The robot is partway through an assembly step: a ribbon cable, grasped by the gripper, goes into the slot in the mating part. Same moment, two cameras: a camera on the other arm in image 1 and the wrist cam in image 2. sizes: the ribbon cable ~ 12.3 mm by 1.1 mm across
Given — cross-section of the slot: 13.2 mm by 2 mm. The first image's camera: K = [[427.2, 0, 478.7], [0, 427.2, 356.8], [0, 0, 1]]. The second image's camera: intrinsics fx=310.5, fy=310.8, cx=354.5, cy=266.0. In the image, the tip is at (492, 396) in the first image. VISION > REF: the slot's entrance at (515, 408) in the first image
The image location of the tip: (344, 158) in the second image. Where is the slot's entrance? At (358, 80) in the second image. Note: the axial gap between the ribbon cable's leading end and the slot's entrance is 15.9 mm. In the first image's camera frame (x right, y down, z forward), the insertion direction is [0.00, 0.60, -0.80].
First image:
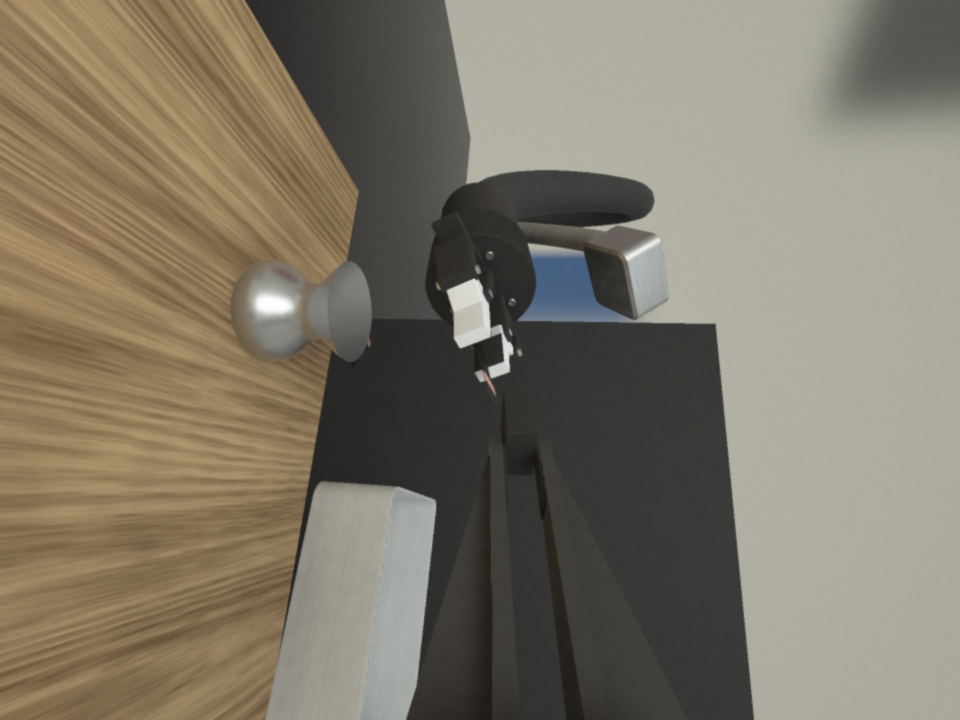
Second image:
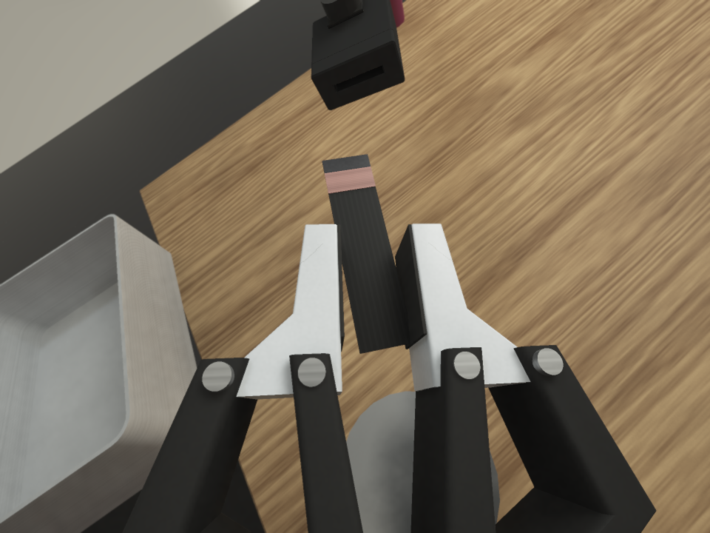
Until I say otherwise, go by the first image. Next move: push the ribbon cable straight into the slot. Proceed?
Not yet. Tilt the ribbon cable's back end 9 degrees to the right and 7 degrees further from the camera, pivoting on its tip. Twist it 23 degrees anticlockwise, as seen from its back end. Move the ribbon cable 9.3 mm to the right and 7.1 mm nearer to the camera. Then slide it straight in.

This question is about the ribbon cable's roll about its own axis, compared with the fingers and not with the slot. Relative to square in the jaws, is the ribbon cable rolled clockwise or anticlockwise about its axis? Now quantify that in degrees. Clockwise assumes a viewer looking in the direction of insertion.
2 degrees anticlockwise
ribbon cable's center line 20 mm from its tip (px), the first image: (484, 364)
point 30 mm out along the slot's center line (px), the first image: (510, 362)
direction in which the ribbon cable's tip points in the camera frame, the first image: [0.17, 0.67, -0.72]
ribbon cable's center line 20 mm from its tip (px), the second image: (359, 225)
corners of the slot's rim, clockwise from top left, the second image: (333, 86), (381, 66), (384, 73), (336, 92)
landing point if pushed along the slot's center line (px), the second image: (343, 116)
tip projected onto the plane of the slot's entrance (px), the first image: (493, 422)

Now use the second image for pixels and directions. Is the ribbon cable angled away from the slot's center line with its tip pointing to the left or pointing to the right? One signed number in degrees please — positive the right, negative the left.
-9
